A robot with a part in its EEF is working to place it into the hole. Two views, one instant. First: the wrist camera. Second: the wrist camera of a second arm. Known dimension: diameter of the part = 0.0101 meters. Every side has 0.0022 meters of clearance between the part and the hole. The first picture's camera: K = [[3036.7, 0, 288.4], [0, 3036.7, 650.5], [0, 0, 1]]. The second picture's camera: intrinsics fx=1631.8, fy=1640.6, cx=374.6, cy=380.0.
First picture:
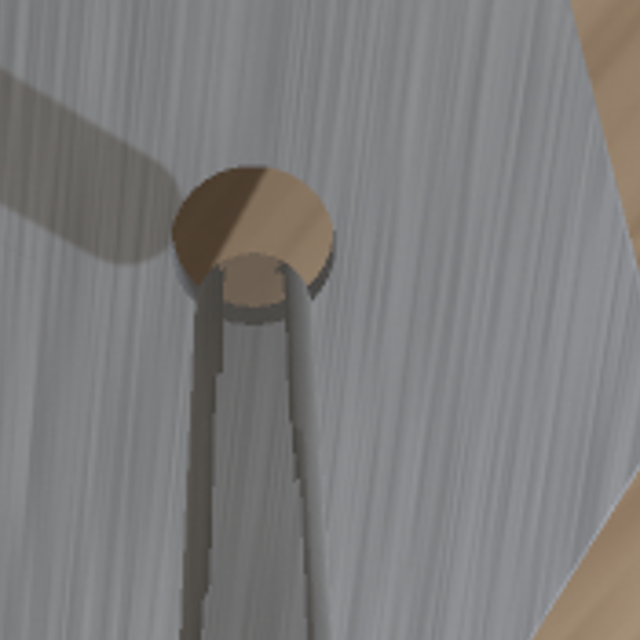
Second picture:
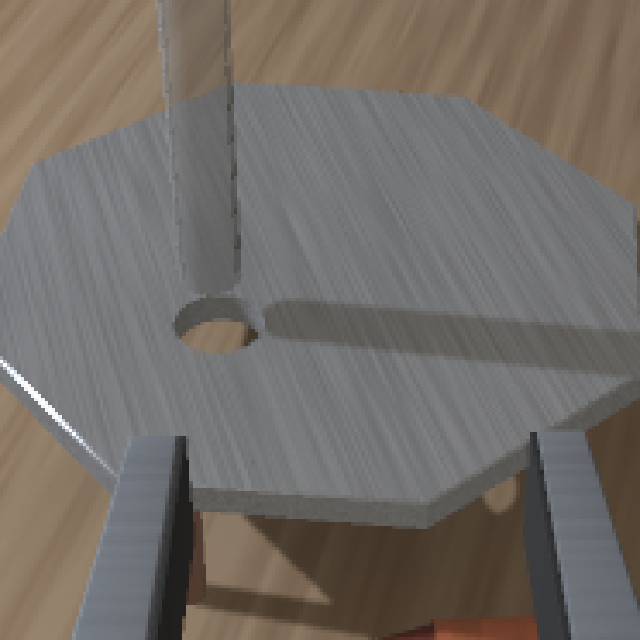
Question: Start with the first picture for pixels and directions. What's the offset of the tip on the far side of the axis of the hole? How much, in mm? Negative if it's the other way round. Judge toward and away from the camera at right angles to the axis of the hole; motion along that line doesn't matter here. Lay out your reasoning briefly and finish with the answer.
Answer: The first picture: tip at (253, 309), hole at (252, 246)
The second picture: tip at (210, 275), hole at (219, 323)
Let g be the gap along the axis, d the offset away from the first picture's camera, and s the offset to the right in the first picture
s ≈ 0.0 mm
In the first picture it looks 5.4 mm out along the axis: 0.29 g + 0.96 d = 5.4
In the second picture it looks 7.7 mm out along the axis: 0.77 g + 0.61 d - 0.19 s = 7.7
Solving: g = 7.3 mm, d = 3.4 mm
=> 3.4
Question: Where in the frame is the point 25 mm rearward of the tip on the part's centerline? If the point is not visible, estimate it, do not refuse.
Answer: (254, 407)
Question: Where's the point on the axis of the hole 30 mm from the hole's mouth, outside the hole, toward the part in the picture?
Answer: (253, 357)
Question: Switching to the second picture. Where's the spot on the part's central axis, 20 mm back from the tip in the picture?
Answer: (203, 170)
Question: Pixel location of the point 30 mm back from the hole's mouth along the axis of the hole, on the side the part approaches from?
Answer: (210, 168)
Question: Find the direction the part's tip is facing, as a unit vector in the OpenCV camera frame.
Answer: [-0.02, 0.75, 0.67]
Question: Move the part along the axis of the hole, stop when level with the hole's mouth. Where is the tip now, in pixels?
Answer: (212, 311)
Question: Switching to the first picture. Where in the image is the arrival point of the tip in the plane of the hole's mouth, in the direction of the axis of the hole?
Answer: (253, 283)
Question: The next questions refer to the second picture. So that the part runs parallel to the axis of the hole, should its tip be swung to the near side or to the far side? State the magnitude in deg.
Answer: 0°
